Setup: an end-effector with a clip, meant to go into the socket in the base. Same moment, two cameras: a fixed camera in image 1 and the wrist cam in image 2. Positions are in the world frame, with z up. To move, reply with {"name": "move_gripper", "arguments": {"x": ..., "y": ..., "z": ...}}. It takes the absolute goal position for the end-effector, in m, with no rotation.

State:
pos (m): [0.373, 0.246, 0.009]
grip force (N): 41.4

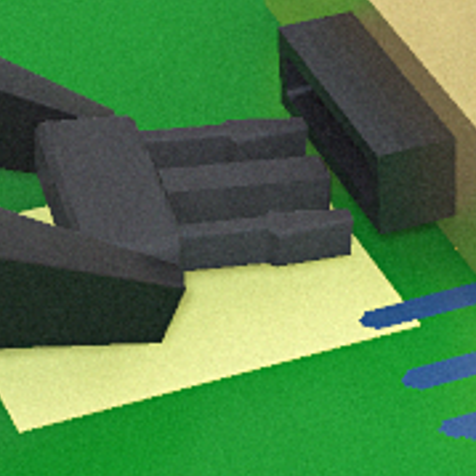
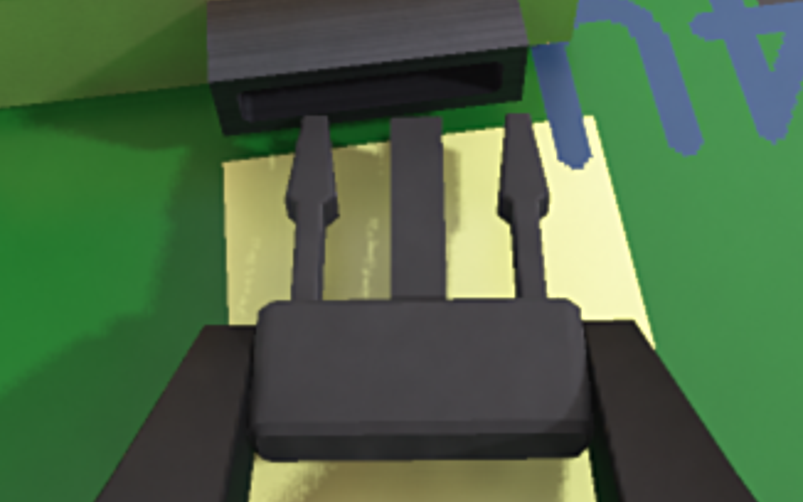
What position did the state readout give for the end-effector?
[0.373, 0.246, 0.009]

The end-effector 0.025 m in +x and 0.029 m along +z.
{"name": "move_gripper", "arguments": {"x": 0.398, "y": 0.246, "z": 0.038}}

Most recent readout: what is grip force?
41.4 N
